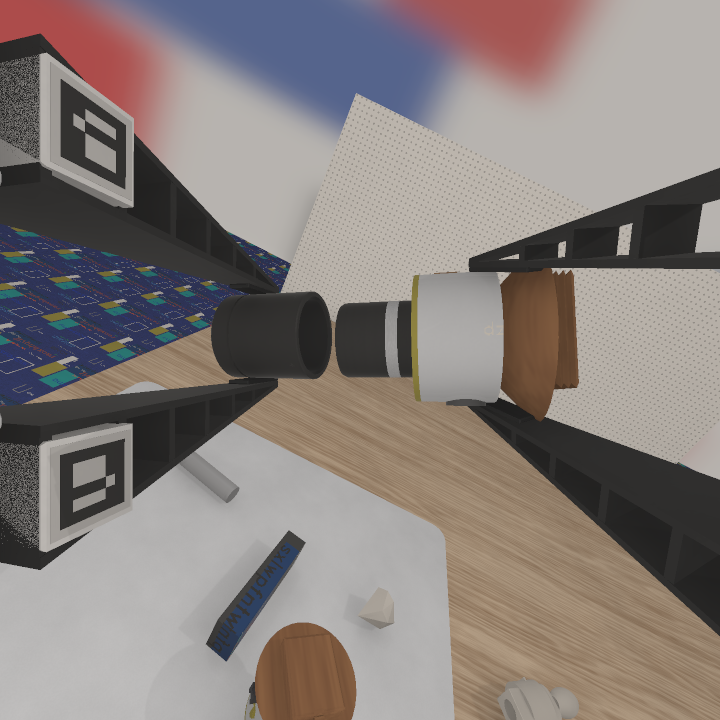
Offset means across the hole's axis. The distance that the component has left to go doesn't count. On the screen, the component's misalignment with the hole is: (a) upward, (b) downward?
(b) downward
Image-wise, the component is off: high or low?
Low
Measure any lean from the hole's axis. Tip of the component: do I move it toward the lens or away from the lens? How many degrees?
Away from the lens, 5°
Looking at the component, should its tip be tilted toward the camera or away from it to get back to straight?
away
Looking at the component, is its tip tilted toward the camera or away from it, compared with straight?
toward
